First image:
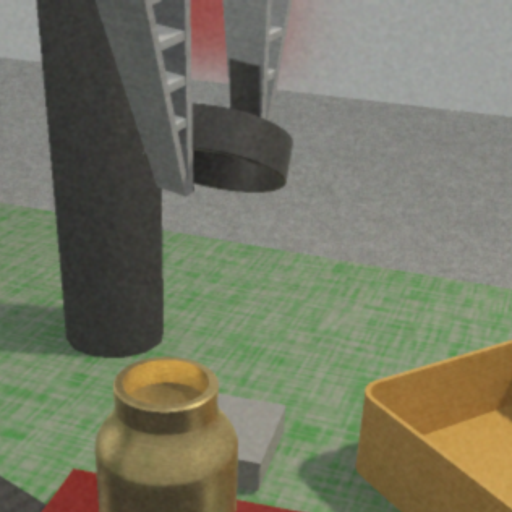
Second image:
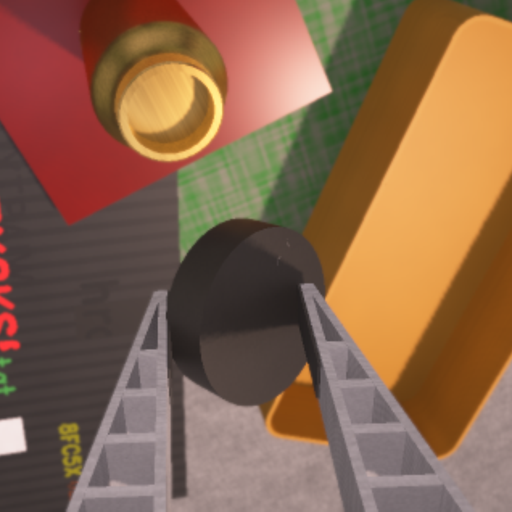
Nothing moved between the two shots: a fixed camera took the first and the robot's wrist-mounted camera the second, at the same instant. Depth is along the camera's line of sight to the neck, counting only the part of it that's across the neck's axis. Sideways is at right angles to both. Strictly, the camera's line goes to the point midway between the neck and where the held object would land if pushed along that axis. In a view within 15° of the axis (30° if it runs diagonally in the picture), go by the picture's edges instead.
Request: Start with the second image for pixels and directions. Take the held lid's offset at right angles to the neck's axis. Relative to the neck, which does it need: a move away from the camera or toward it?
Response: toward

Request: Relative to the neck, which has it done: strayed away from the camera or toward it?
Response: away

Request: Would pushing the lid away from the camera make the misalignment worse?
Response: Yes

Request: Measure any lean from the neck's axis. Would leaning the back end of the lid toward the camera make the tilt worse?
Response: Yes

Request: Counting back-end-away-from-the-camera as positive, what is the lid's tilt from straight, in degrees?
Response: -2.0 degrees

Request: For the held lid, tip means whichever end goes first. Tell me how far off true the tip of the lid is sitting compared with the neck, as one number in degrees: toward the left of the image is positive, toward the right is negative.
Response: 32.9°

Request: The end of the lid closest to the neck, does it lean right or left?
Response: It leans left.
